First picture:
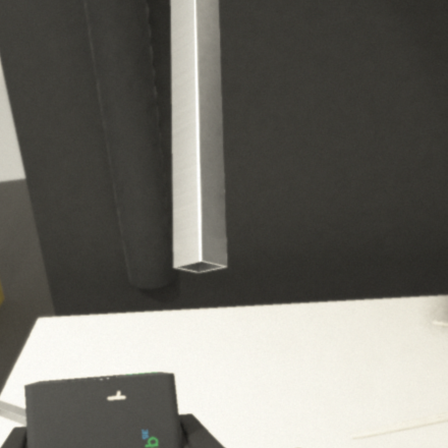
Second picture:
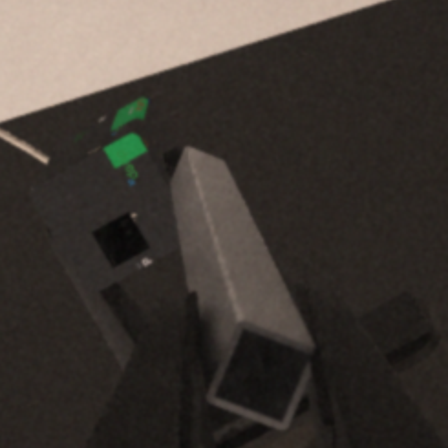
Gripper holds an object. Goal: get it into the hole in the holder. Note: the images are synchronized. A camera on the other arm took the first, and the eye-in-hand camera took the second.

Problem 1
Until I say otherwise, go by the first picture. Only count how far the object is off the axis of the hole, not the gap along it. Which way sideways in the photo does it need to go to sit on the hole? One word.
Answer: left

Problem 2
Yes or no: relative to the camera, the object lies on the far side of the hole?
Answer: Yes

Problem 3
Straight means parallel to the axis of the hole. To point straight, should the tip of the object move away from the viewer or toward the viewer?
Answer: away

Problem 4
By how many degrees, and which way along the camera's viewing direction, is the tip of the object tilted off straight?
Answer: 3.0° toward the camera

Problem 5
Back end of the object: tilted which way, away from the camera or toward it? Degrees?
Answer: Away from the camera, 3.0°

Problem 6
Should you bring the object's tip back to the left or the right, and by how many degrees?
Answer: The right, 5.8°

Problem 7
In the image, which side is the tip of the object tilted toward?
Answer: Left
